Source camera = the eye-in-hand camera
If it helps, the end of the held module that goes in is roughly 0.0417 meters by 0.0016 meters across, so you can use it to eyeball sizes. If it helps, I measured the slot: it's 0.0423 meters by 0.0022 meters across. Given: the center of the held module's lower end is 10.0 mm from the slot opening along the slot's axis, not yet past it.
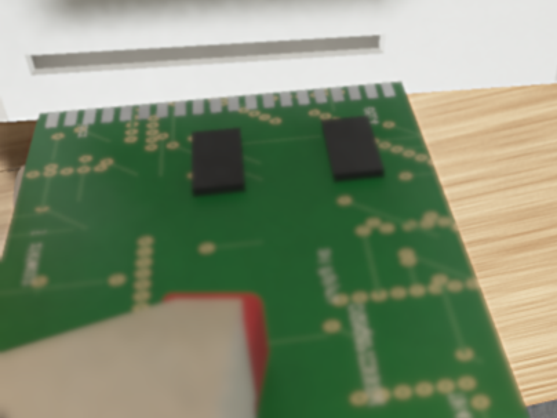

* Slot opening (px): [211, 54]
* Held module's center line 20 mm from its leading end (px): [231, 190]
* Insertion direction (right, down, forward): [-0.19, -0.80, 0.57]
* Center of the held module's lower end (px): [226, 101]
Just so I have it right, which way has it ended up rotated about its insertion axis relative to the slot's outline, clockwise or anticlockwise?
Anticlockwise
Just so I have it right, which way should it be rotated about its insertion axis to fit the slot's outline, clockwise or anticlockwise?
Clockwise
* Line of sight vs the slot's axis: 40°
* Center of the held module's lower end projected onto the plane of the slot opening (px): [221, 45]
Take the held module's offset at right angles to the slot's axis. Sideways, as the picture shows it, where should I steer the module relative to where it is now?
Further left
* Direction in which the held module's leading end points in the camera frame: [-0.20, -0.60, 0.78]
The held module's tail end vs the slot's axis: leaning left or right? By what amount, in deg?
1° left
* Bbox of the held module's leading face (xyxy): [41, 80, 400, 124]
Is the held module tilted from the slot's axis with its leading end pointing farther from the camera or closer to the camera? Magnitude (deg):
16° farther
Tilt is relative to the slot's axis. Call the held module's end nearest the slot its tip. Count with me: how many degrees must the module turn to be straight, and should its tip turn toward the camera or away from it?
16 degrees, toward the camera.
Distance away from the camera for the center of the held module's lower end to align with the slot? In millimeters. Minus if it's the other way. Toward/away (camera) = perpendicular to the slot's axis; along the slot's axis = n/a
+1.2
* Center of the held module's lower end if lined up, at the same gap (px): [216, 110]
